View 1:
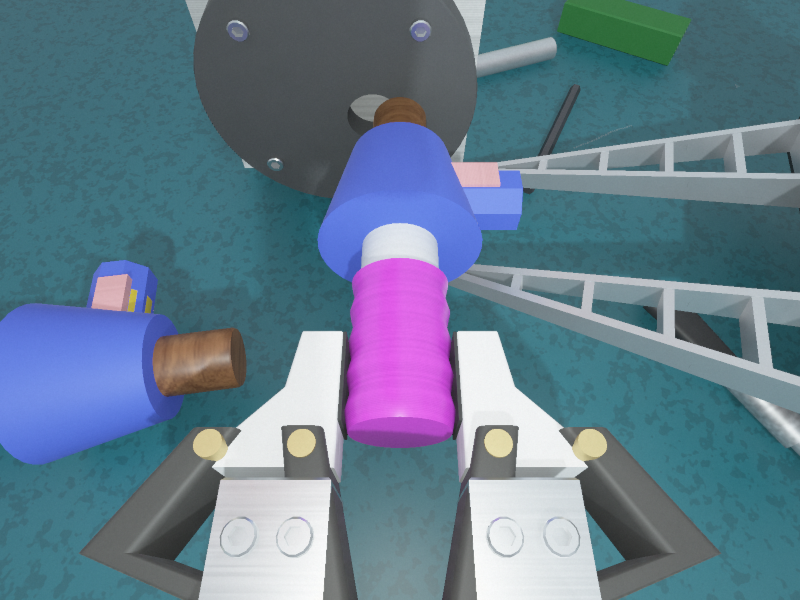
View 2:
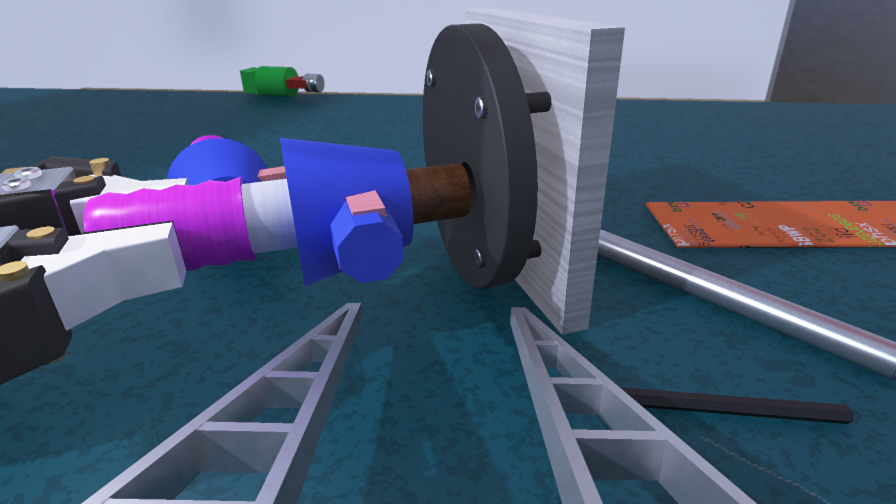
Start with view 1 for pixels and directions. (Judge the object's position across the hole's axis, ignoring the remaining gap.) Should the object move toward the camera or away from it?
away

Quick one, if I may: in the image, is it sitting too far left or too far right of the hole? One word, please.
right

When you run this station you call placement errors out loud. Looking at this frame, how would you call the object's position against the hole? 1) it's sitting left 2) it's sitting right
2

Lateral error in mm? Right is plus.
7.3 mm
